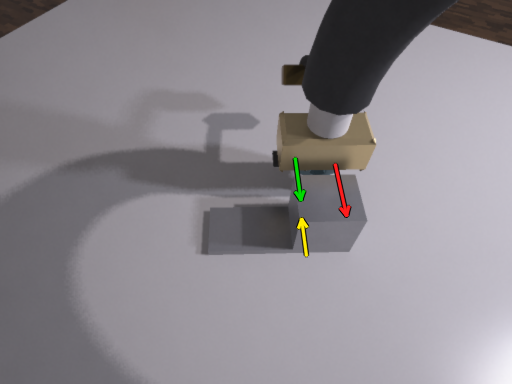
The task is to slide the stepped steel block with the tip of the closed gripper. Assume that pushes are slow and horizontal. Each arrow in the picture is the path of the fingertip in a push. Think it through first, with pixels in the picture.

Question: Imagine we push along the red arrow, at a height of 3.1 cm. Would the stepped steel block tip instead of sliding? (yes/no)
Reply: Center of mass: (310, 217)
Path: (335, 164) to (346, 215)
The push is 3.1 cm up, and the edge of the base is 3.2 cm past the center of mass.
Tipping takes table friction over about 1.0, and most tables have less.
Answer: no
